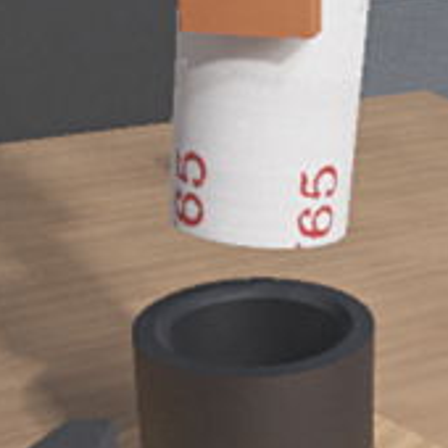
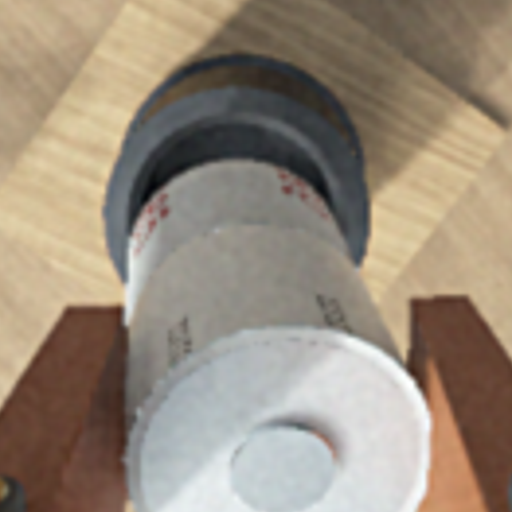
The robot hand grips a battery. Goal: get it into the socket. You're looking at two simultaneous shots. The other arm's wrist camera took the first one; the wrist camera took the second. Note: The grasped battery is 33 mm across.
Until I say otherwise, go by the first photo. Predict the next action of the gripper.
Swing the battery's rear end 5.8° to the left and 4.7° nearer to the camera, pivoting on its tip. Move the battery 1.1 mm to the left. Then push it straight in.
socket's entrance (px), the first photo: x=255, y=323
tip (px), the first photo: x=257, y=224
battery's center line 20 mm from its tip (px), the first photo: x=265, y=118
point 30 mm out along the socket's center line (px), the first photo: x=250, y=175
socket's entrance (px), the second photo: x=236, y=221
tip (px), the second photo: x=235, y=261
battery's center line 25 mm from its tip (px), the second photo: x=250, y=327
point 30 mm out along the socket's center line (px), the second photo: x=231, y=273
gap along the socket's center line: 20.4 mm
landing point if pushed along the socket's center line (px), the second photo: x=238, y=227
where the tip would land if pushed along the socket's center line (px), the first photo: x=261, y=322
